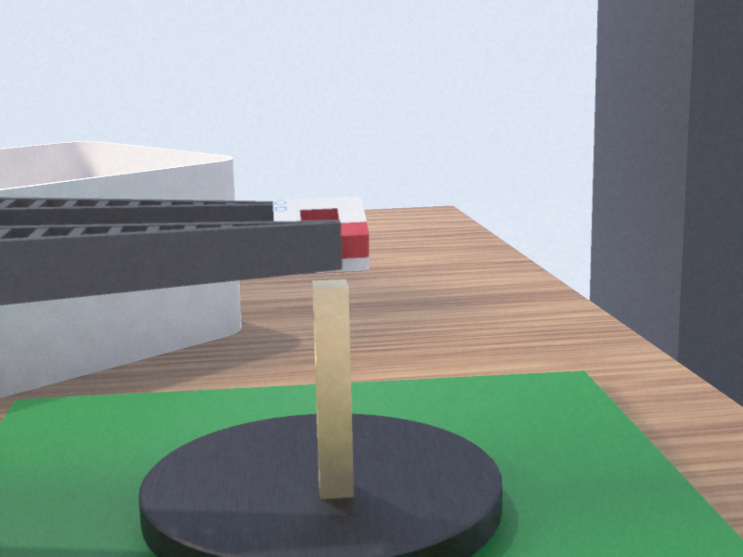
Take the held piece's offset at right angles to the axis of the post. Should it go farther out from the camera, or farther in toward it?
Farther in toward the camera, 1.6 mm.
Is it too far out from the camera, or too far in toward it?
Too far out from the camera, 1.6 mm.
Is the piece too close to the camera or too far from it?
Too far
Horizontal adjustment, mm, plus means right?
2.0 mm
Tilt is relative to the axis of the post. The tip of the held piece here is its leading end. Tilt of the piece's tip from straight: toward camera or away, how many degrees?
Away, 15°
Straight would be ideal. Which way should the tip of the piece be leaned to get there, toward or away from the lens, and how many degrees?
Toward the lens, 15°
